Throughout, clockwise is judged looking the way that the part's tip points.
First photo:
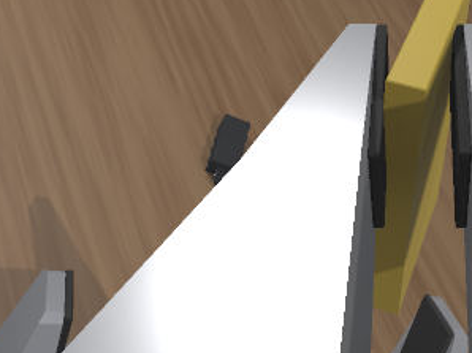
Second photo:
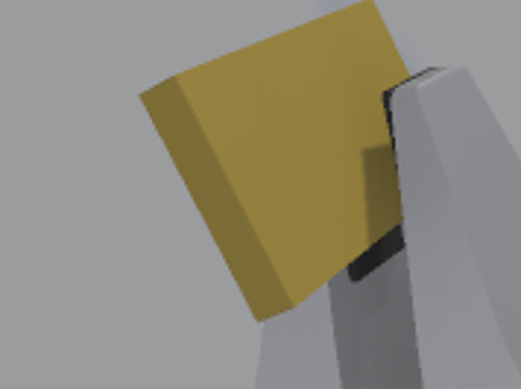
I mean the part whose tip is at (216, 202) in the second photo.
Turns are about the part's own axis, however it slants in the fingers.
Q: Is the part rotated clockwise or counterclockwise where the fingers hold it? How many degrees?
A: Clockwise, 16°

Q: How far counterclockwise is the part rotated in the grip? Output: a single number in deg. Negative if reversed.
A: -16
